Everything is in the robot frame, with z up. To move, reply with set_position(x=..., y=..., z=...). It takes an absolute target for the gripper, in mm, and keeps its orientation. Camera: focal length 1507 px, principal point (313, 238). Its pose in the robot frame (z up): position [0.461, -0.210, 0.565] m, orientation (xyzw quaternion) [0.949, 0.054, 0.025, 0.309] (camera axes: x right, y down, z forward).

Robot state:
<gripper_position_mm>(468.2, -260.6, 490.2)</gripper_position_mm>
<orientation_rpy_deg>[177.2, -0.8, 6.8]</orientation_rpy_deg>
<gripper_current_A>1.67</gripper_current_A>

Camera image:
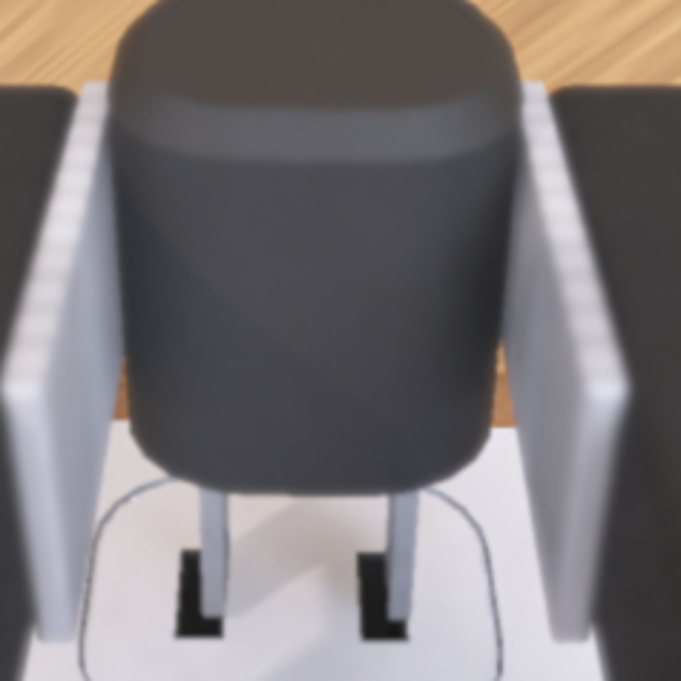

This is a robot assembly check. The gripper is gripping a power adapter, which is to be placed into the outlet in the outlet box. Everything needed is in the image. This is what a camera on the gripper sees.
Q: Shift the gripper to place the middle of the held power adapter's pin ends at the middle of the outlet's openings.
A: set_position(x=467.2, y=-261.2, z=490.3)
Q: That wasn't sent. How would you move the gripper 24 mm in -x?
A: set_position(x=444.2, y=-260.6, z=490.2)
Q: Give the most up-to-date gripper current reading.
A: 1.67 A
